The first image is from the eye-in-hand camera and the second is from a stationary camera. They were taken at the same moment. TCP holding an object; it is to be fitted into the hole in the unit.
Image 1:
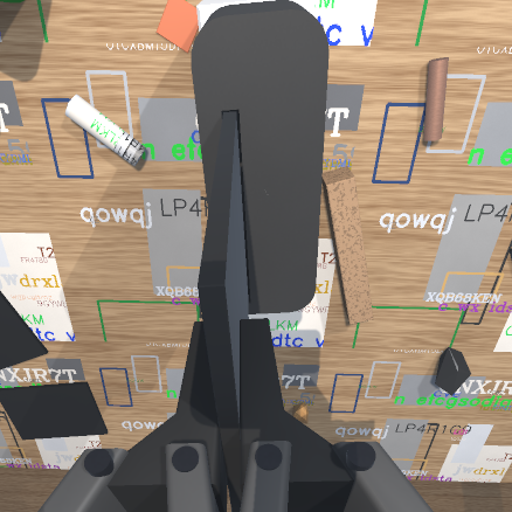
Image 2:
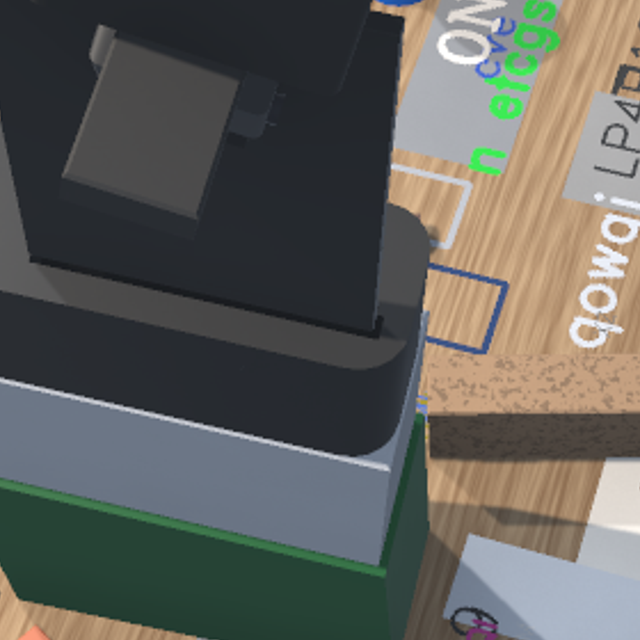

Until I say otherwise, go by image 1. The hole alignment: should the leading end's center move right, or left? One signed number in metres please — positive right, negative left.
0.000
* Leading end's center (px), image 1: [237, 221]
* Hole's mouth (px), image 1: [238, 221]
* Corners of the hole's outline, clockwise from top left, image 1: [221, 110], [239, 109], [250, 303], [237, 303]
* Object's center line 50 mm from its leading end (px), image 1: [235, 306]
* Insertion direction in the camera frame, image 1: [0.03, -0.66, 0.75]
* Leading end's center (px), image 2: [201, 285]
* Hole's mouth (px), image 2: [205, 289]
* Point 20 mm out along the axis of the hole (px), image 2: [202, 235]
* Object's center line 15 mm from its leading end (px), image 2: [199, 244]
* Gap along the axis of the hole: 0.001 m
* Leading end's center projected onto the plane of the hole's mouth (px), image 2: [202, 288]
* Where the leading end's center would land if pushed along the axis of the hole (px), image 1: [237, 219]

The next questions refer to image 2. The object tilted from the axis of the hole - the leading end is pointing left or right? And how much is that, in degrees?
0°
